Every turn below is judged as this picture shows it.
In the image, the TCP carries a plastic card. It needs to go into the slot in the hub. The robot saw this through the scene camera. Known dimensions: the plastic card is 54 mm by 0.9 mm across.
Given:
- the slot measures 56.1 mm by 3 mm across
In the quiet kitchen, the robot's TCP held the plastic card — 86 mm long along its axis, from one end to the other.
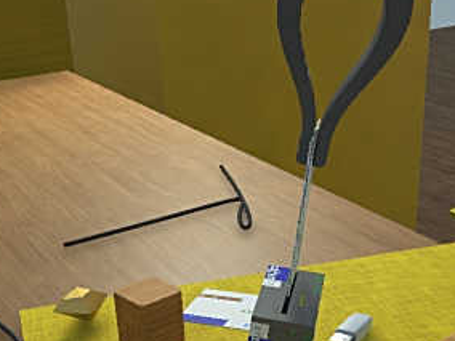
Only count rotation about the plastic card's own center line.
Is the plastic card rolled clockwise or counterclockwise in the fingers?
clockwise
